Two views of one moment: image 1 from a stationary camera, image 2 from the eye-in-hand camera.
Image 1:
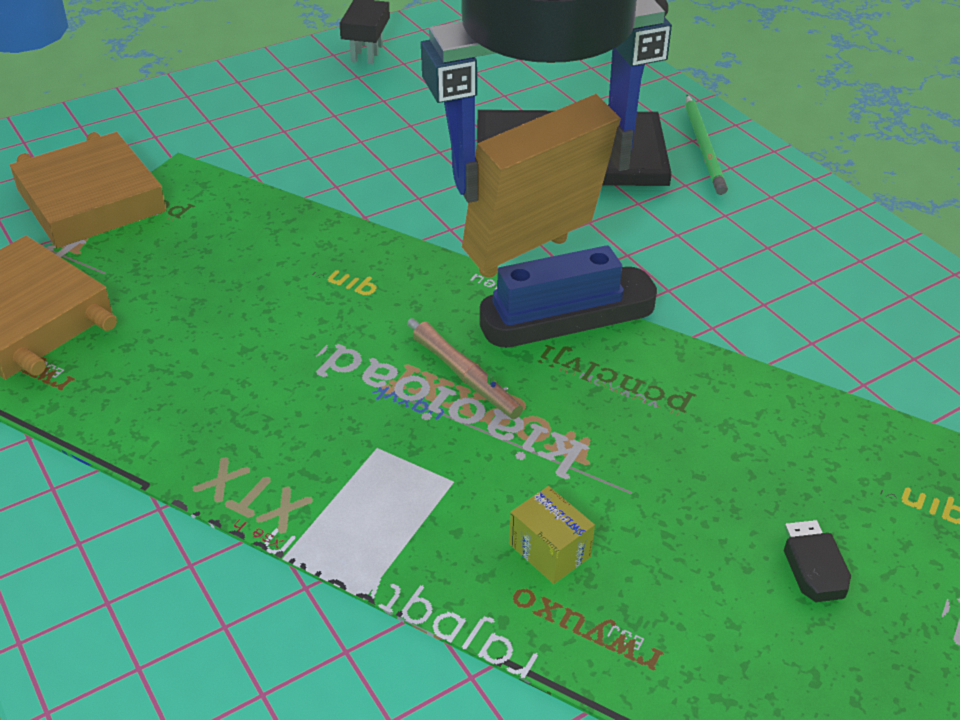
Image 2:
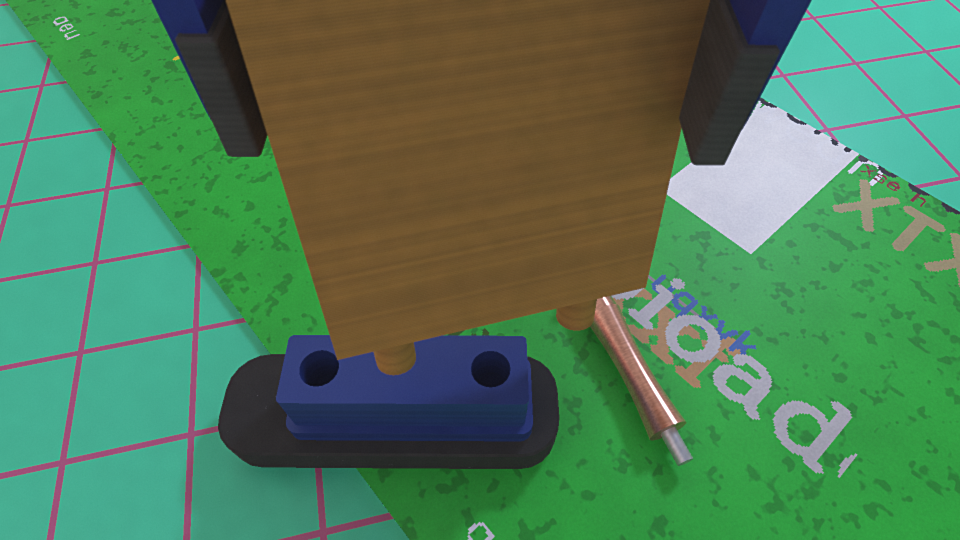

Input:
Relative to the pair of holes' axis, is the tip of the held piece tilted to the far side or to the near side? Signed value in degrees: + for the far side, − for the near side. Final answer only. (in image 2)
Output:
-13

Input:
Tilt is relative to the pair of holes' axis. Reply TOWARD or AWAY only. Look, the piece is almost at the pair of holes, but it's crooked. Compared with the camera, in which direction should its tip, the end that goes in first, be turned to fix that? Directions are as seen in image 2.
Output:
AWAY

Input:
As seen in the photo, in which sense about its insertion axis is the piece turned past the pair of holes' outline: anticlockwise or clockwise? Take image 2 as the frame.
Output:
anticlockwise

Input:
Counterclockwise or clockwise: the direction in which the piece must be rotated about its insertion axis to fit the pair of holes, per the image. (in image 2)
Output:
clockwise

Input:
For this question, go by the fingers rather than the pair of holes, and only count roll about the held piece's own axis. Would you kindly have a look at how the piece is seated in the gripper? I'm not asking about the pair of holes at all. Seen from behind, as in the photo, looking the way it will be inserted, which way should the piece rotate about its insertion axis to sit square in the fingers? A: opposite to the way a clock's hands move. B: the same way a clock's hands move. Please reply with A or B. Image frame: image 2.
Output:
B

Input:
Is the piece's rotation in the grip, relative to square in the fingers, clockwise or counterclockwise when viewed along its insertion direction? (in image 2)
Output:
Counterclockwise
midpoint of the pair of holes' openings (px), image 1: (560, 266)
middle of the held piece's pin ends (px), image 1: (523, 254)
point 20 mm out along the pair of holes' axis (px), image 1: (562, 234)
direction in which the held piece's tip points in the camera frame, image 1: [-0.11, 0.57, 0.82]
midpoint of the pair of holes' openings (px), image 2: (404, 368)
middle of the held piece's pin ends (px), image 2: (488, 338)
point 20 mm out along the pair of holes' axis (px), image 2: (394, 330)
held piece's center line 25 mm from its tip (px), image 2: (485, 257)
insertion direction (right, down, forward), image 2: [0.01, 0.56, 0.83]
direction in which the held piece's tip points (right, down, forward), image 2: [0.03, 0.73, 0.68]
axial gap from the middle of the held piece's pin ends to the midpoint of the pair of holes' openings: 13.7 mm
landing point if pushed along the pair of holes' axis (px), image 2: (488, 364)
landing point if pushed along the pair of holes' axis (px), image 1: (522, 276)
